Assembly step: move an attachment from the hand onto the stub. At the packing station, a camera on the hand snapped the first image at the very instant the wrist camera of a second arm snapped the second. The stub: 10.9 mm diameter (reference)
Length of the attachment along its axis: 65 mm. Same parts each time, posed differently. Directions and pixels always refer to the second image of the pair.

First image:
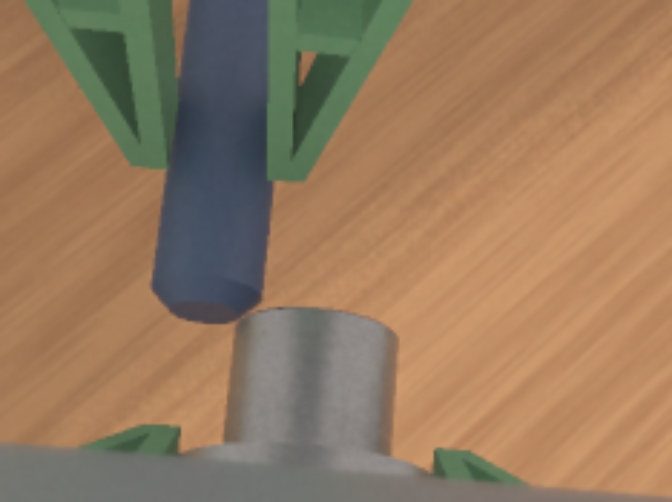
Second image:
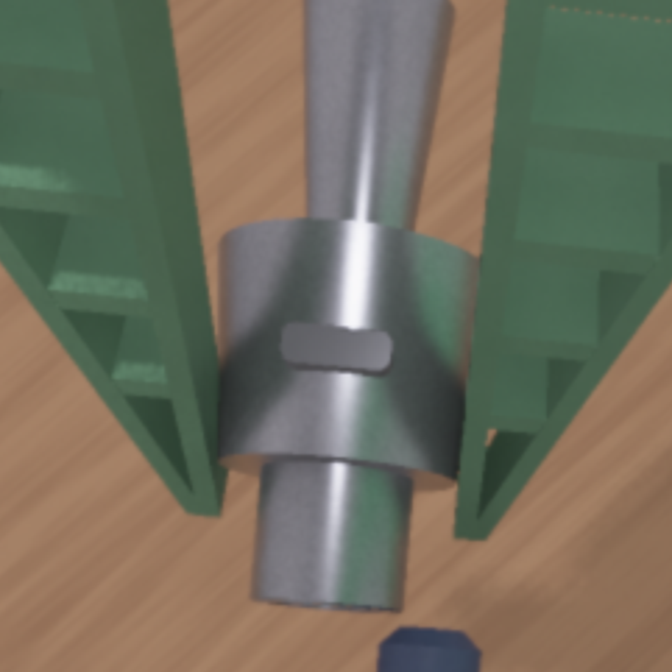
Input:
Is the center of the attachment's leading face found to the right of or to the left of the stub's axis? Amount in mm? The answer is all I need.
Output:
Left, 11.1 mm
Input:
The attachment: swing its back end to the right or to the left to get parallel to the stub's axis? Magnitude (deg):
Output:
0 degrees
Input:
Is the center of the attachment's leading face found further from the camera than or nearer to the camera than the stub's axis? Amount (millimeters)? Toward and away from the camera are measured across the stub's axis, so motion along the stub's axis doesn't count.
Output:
Nearer, 0.2 mm
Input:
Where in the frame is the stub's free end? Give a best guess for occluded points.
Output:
(432, 628)

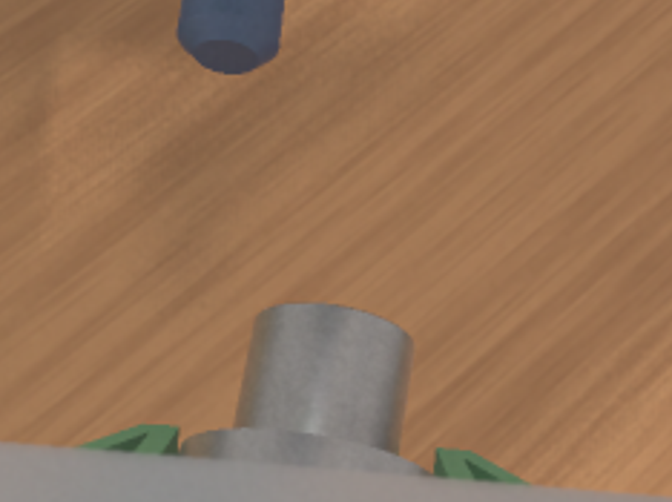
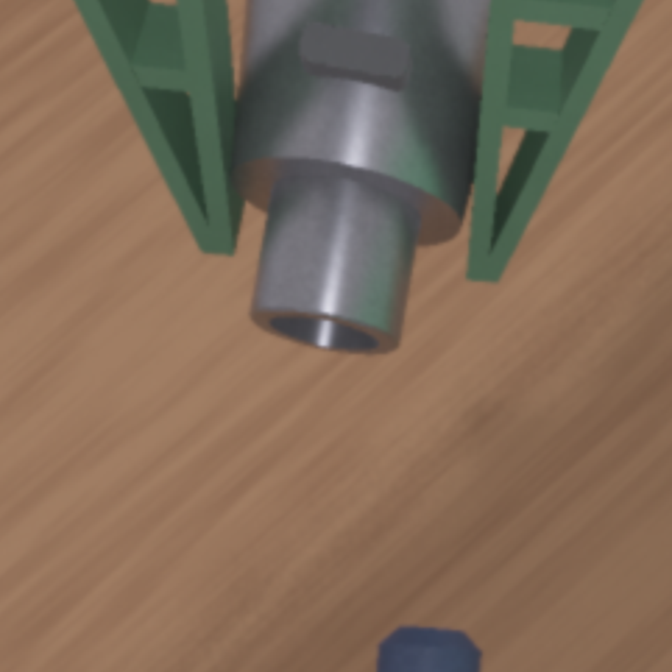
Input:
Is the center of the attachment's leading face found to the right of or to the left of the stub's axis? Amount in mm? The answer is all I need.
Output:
Left, 13.9 mm
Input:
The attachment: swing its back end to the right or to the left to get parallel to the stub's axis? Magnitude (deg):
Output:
Left, 5 degrees
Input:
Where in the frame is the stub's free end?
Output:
(432, 628)

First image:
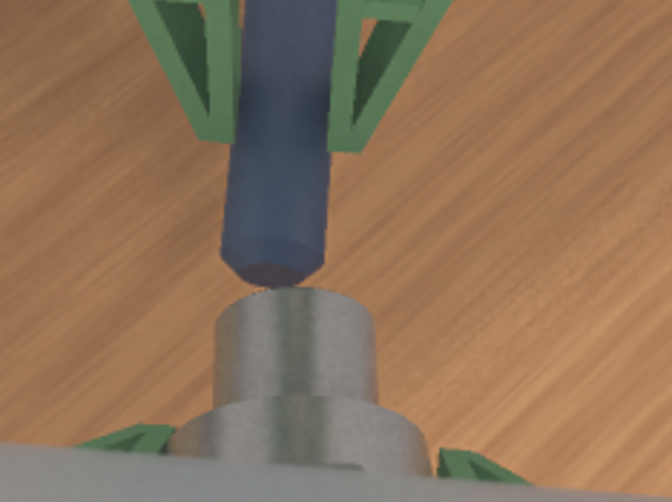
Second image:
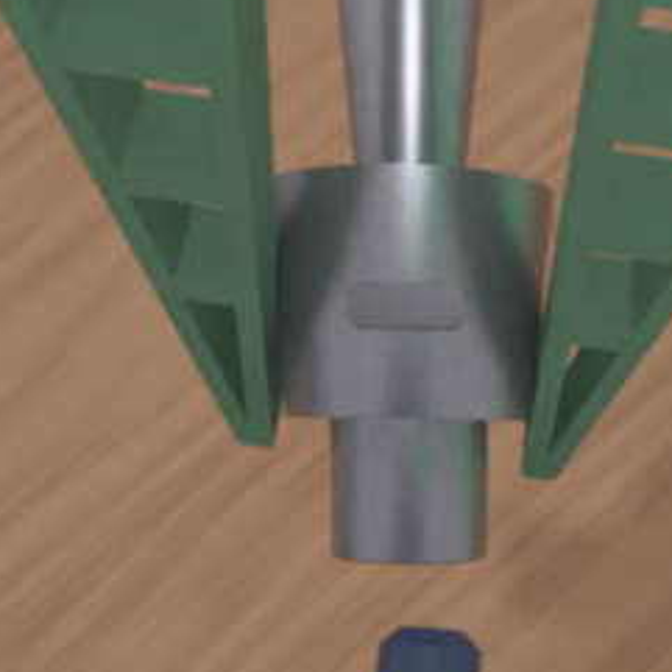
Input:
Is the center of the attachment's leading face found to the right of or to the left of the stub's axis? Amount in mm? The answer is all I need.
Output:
Left, 3.0 mm
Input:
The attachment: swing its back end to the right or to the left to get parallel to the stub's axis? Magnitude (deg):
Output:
Right, 5 degrees
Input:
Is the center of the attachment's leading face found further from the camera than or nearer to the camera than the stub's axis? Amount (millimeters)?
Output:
Nearer, 3.8 mm
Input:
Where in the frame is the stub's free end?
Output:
(432, 628)

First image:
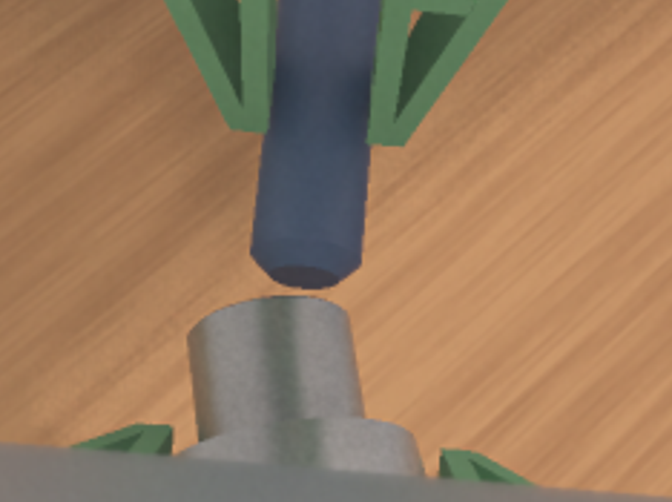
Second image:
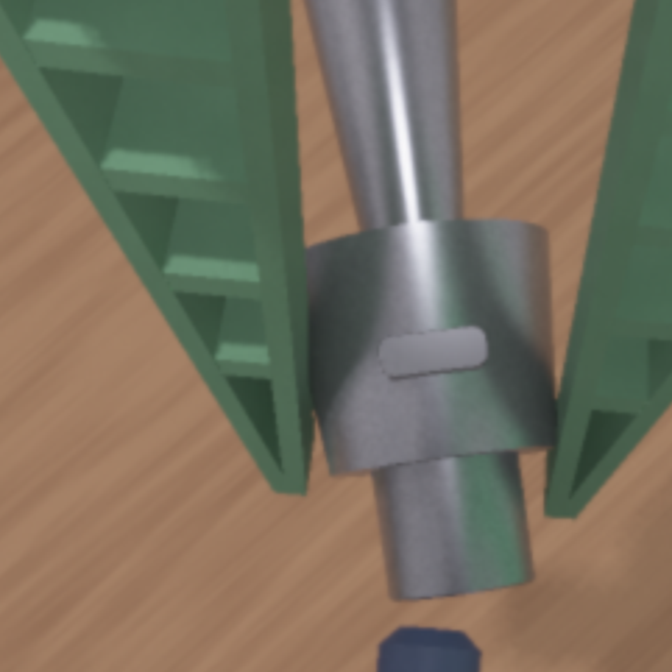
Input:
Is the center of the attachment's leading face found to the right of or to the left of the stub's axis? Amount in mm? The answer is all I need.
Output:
Right, 2.9 mm
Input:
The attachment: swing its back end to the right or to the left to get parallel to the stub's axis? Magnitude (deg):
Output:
Right, 13 degrees
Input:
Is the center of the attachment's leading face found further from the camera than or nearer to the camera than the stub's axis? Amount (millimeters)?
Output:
Further, 3.5 mm
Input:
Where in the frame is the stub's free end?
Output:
(432, 628)
